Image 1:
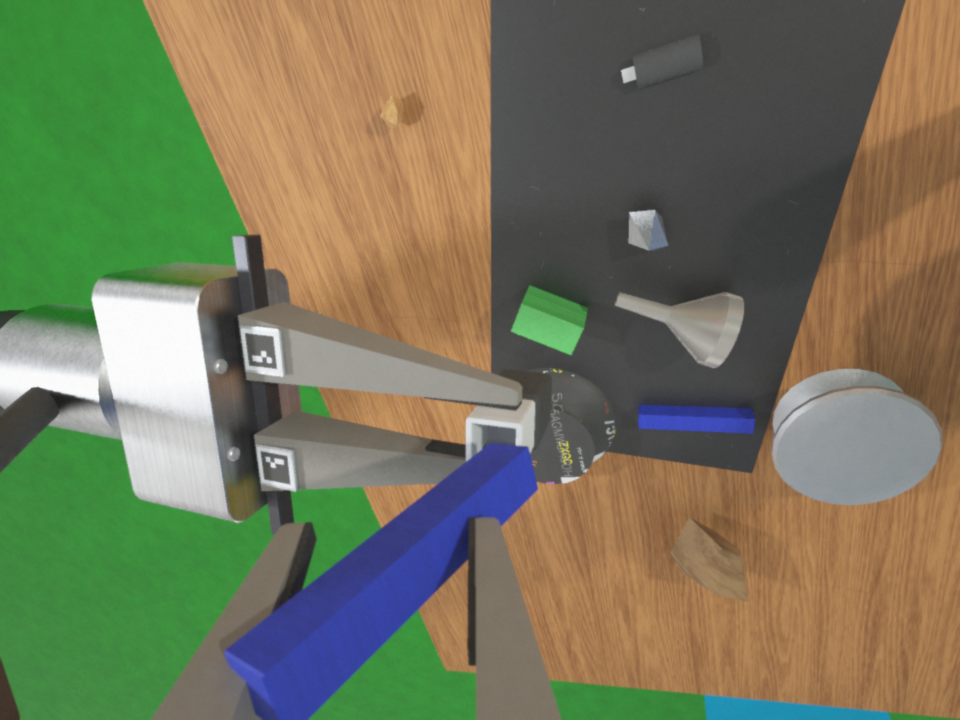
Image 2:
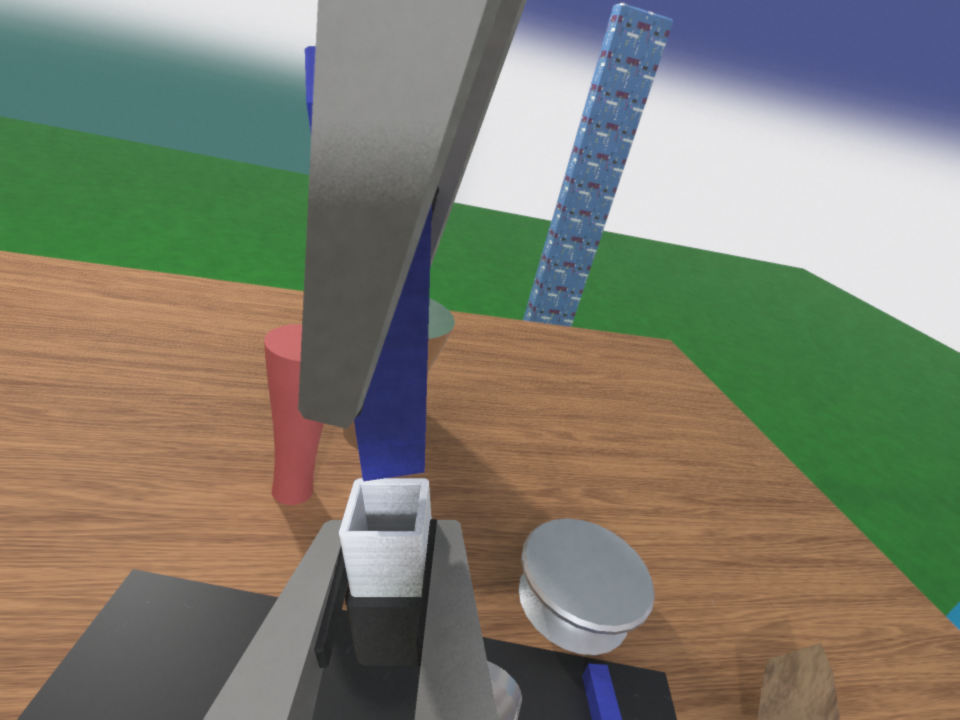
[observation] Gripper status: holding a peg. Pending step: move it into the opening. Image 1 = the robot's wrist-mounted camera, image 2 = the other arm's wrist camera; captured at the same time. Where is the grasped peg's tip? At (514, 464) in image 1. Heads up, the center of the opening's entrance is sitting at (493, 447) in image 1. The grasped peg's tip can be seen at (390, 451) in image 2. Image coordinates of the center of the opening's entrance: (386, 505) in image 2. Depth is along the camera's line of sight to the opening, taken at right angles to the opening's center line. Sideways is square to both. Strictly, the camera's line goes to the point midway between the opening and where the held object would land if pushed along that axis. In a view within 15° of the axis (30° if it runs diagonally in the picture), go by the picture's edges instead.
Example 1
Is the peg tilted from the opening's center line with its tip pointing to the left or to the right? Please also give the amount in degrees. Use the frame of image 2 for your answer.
1° left

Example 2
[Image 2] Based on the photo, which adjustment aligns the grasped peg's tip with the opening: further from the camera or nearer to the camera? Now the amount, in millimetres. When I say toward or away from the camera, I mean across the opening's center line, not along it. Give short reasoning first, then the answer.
Image 2: tip at (390, 451), opening at (386, 505)
Image 1: tip at (514, 464), opening at (493, 447)
Let g be the gap along the axis, d the offset away from image 2's camera, and s the offset to the right in image 2
s ≈ 2.5 mm
In image 2 it looks 11.9 mm out along the axis: 0.72 g + 0.7 d - 0.01 s = 11.9
In image 1 it looks 1.0 mm out along the axis: 0.51 g - 0.57 d + 0.65 s = 1.0
Solving: g = 8.3 mm, d = 8.5 mm
So: 8.5 mm nearer

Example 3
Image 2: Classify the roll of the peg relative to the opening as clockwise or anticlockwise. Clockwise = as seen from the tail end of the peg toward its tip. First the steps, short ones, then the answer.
Across its tip, its midline runs from (363, 455) to (418, 448)
Matched to the opening, that would run from (363, 450) to (418, 453)
So it's rolled about 14° anticlockwise
So: anticlockwise

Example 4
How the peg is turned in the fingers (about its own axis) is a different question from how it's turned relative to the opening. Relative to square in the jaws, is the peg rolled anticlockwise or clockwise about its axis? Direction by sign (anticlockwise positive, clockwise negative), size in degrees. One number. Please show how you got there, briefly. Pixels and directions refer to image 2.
Across its tip, its midline runs from (363, 455) to (418, 448)
Square in the fingers, that would run from (363, 449) to (418, 454)
So it's rolled about 15° anticlockwise
So: 15

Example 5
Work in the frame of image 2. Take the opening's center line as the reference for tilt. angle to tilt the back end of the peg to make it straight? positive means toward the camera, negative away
-20°
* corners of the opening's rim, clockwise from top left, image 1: (471, 423), (516, 429), (515, 470), (471, 464)
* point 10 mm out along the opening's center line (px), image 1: (484, 461)
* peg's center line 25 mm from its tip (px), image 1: (462, 510)
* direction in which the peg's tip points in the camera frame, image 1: [0.58, -0.34, 0.74]
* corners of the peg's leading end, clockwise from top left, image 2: (361, 432), (414, 425), (422, 472), (365, 480)
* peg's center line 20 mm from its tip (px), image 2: (387, 402)
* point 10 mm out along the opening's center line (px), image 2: (382, 472)
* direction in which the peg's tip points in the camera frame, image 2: [-0.10, 0.64, 0.76]
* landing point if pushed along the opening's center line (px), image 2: (394, 478)
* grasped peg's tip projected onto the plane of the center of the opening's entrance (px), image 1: (521, 452)
